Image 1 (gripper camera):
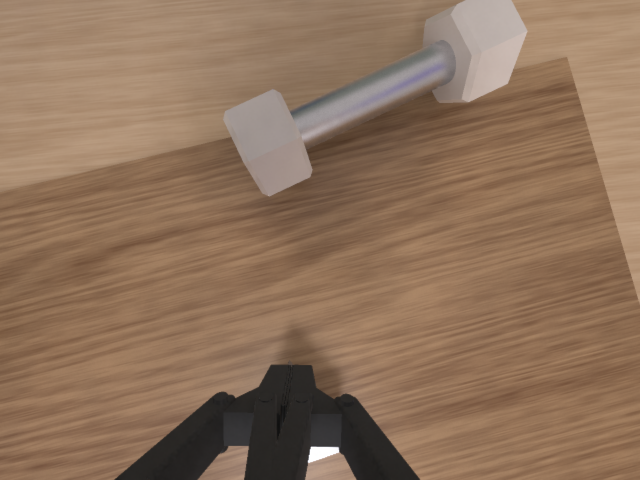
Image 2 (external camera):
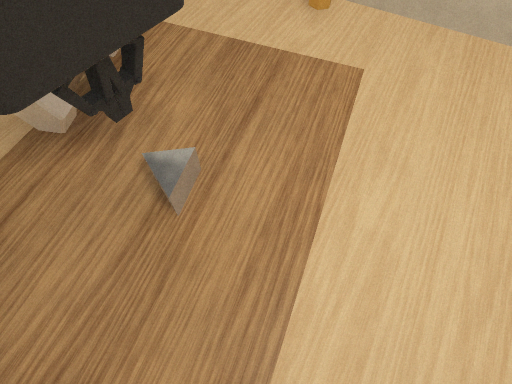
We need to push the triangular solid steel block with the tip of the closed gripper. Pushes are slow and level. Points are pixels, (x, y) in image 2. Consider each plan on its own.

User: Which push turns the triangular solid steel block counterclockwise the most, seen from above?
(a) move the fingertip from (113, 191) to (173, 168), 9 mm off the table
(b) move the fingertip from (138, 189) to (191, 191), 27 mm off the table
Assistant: (b)
